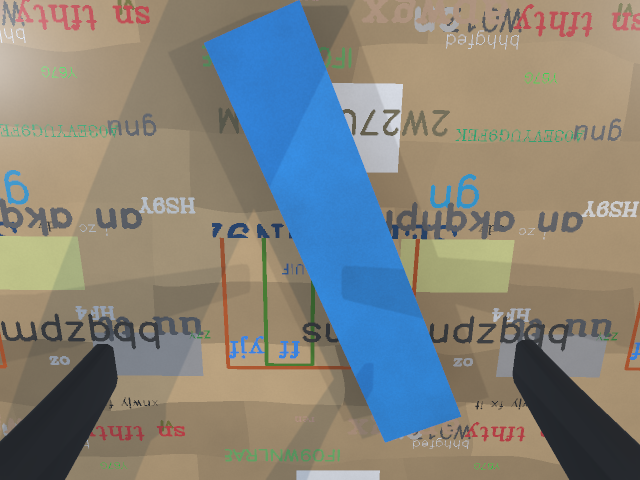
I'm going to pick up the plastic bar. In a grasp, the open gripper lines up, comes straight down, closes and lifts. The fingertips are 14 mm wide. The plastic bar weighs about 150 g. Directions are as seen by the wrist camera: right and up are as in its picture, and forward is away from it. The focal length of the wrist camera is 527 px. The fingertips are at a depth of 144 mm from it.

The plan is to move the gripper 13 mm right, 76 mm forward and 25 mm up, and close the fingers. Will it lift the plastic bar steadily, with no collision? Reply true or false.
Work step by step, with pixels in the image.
Open fingertips: (217, 261) and (478, 258)
Their height above the table: 25 mm
Way in: clear.
Between the pads: nothing. They close 2 mm short of it.
Answer: false

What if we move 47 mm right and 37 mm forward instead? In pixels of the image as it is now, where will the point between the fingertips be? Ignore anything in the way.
(454, 336)

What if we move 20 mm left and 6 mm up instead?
(244, 340)

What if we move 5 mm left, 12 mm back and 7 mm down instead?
(294, 401)

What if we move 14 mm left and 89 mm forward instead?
(286, 315)
